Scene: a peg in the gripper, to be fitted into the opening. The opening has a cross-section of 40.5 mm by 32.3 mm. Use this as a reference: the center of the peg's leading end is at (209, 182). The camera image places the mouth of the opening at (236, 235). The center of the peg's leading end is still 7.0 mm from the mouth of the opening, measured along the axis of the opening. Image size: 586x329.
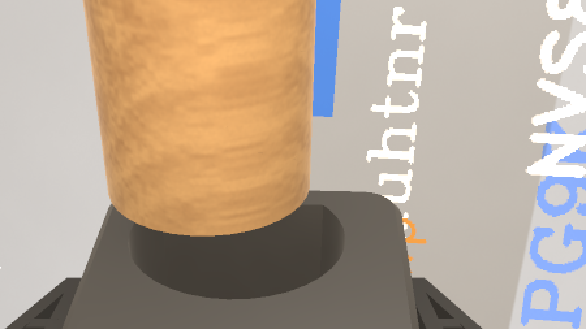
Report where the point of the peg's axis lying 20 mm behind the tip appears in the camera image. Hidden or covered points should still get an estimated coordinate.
(204, 80)
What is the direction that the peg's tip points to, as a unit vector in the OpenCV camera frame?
[0.01, 0.79, 0.62]
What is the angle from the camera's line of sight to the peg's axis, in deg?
62°
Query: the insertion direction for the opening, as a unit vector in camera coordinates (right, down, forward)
[0.01, 0.79, 0.62]
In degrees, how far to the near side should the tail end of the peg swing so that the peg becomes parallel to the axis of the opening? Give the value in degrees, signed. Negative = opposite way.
0
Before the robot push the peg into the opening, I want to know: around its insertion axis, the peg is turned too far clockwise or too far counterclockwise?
Too far counterclockwise
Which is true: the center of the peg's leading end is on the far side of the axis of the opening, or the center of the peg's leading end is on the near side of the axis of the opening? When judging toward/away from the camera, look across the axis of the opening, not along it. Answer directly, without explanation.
far side
